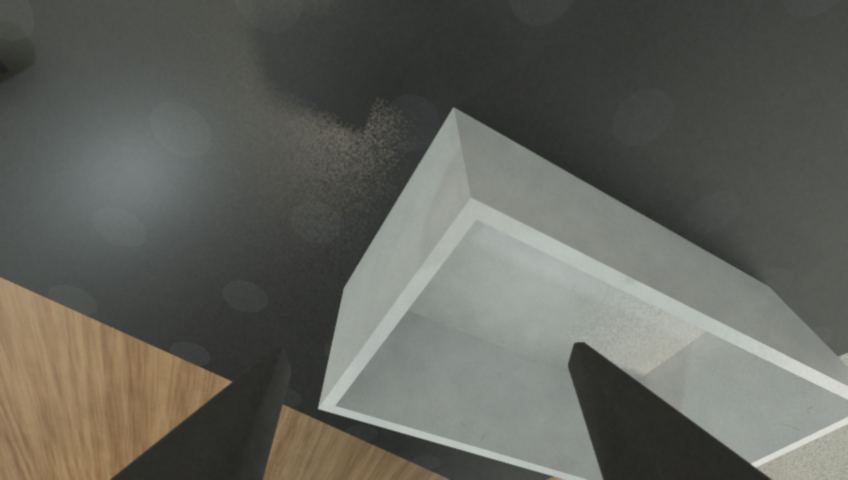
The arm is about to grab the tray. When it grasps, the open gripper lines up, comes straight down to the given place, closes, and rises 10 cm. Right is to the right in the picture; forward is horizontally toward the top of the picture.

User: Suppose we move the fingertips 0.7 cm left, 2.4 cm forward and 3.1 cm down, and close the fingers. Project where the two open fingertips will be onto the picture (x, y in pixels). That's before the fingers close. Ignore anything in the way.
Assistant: (273, 188) and (526, 183)

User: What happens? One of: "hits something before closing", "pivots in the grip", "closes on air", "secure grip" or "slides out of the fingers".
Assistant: hits something before closing

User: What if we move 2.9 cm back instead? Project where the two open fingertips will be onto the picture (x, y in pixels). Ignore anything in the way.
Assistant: (309, 430) and (547, 426)

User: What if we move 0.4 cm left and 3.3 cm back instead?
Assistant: (298, 439) and (530, 435)

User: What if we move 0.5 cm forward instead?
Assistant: (283, 345) and (575, 339)
